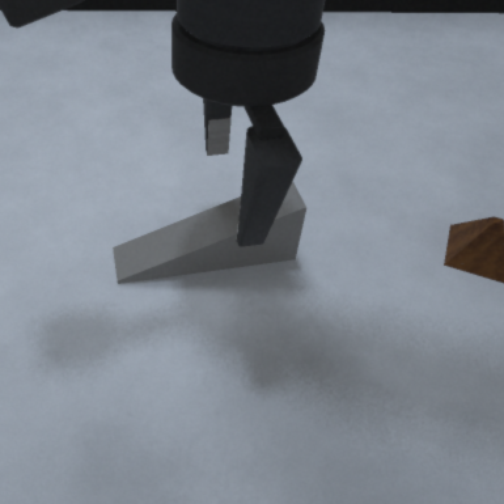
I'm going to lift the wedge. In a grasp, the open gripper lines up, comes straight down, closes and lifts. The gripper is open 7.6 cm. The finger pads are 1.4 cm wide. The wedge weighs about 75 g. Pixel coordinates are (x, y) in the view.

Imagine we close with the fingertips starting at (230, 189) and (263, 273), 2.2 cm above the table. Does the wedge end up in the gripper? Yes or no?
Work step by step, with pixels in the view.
Way in: clear.
The fingers overlap it by 1.5 cm from their tips.
Width at the pads: 2.8 cm
Once gripped, the pads press on it head-on.
Weight: about 75 g
Center of mass: (230, 235), 0.9 cm horizontally from the middle of where it's gripped
The pads can hold that.
Answer: Yes
